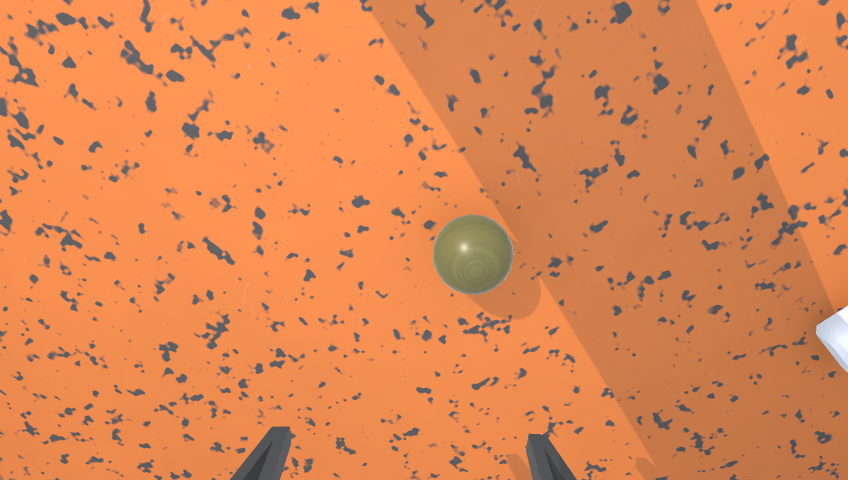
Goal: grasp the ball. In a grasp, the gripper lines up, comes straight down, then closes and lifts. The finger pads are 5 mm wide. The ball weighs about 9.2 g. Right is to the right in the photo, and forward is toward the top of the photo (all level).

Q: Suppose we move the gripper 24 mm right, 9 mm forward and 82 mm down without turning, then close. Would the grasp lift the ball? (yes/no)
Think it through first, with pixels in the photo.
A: Open fingertips: (404, 257) and (550, 262)
Their height above the table: 17 mm
Way in: clear.
The fingers overlap it by 14 mm from their tips.
Width at the pads: 30 mm
Once gripped, the pads press on it about 10° from head-on.
Weight: about 9.2 g
Center of mass: (472, 254), 1 mm horizontally from the middle of where it's gripped
The pads can hold that.
Answer: yes

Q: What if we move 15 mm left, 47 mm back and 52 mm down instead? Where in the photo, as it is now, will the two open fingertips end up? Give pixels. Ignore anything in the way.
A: (298, 427) and (449, 431)

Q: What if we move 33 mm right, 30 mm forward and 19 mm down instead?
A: (430, 283) and (654, 291)

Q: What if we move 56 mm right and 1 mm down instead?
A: (528, 432) and (761, 438)
